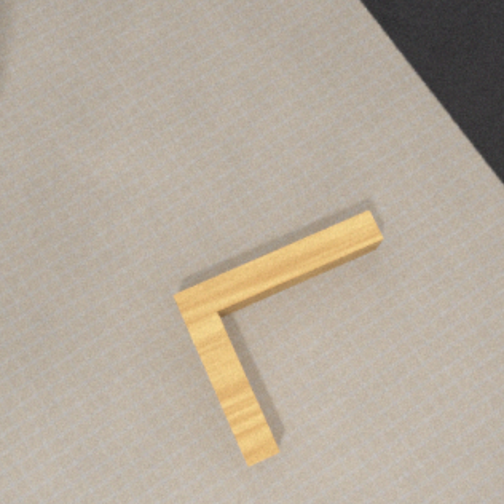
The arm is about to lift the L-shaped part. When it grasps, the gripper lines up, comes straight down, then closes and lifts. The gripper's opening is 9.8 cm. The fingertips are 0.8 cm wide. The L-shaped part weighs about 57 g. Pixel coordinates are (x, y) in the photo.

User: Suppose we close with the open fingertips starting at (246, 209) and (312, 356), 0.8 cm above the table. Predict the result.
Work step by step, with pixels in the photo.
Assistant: Way in: clear.
The fingers overlap it by 1.5 cm from their tips.
Width at the pads: 1.8 cm
Once gripped, the pads press on it head-on.
Weight: about 57 g
Center of mass: (260, 318), 2.9 cm horizontally from the middle of where it's gripped
The pads can hold that.
Answer: It's held firmly, and lifts cleanly.
